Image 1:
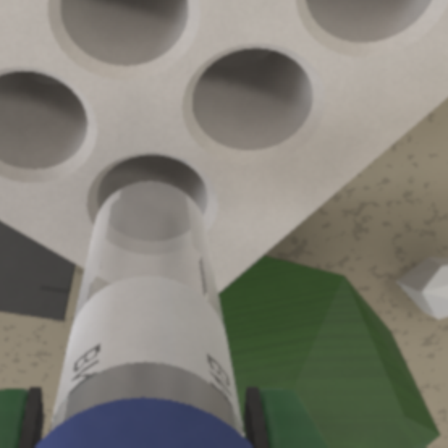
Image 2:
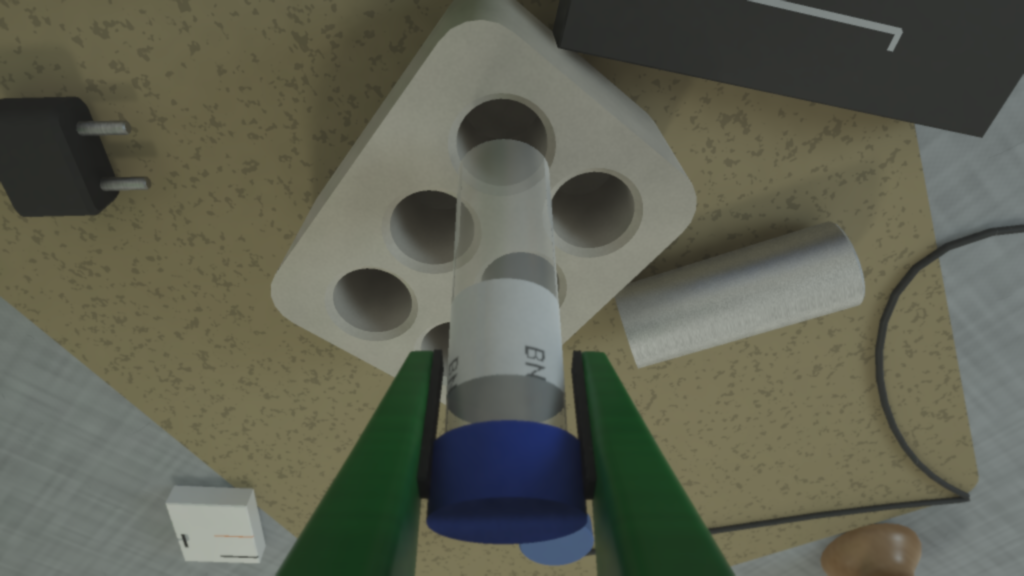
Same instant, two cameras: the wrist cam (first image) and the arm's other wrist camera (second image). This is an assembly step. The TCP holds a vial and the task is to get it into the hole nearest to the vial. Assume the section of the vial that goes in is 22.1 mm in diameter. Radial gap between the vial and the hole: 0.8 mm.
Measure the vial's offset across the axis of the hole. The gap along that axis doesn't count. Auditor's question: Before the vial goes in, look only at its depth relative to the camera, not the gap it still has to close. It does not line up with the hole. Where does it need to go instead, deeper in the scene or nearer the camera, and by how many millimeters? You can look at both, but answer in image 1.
Deeper in the scene, 2 mm
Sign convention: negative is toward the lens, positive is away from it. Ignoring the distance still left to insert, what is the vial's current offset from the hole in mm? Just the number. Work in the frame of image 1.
-2
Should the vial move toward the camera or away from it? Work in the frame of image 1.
away
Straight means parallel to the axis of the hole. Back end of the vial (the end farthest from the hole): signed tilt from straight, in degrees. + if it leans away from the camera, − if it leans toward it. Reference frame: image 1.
-19°
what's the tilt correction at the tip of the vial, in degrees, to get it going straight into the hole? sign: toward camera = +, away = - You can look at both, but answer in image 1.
+19°
